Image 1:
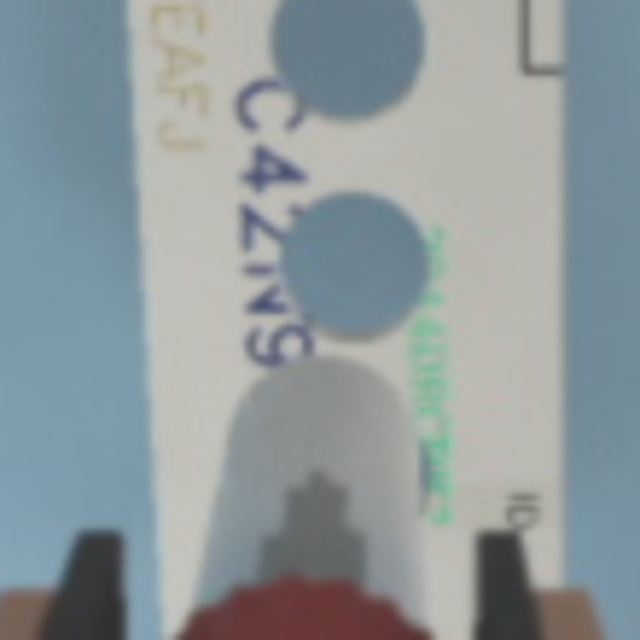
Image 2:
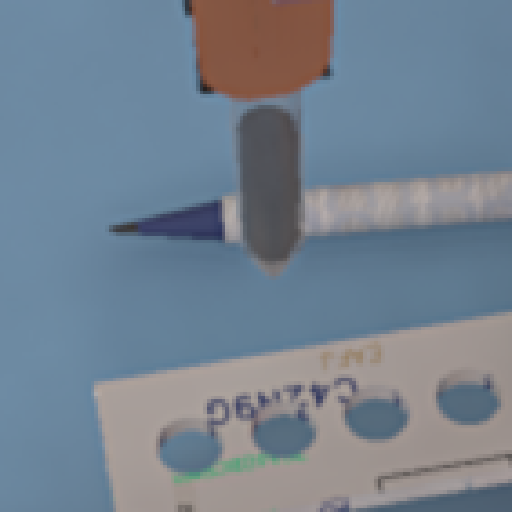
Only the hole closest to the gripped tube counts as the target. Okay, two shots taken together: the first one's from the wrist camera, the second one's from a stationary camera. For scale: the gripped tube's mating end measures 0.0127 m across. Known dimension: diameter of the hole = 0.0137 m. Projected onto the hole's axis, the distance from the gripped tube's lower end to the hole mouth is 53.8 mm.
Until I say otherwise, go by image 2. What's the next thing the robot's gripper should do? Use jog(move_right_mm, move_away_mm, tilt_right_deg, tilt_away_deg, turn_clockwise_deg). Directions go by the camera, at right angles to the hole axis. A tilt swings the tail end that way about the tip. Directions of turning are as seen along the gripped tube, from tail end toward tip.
jog(0.4, -1.6, 0, 0, 0)
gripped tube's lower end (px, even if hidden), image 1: (325,409)
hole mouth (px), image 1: (353,268)
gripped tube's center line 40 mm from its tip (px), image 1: (313,571)
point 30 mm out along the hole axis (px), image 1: (350,337)
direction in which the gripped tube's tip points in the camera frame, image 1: [0.00, -0.35, 0.94]
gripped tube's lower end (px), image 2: (273,270)
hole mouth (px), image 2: (283,429)
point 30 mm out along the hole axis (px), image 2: (279,347)
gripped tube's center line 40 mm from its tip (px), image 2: (267,142)
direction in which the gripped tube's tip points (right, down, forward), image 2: [-0.01, 0.64, 0.77]
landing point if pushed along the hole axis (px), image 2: (281,422)
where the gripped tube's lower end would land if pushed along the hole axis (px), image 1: (334,270)

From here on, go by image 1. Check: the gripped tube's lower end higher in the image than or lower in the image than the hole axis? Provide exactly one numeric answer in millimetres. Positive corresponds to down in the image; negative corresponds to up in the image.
0.2

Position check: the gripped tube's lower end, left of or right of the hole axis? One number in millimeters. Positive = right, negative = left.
-1.6

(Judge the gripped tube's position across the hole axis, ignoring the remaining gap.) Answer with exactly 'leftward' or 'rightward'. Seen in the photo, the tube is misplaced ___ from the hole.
leftward
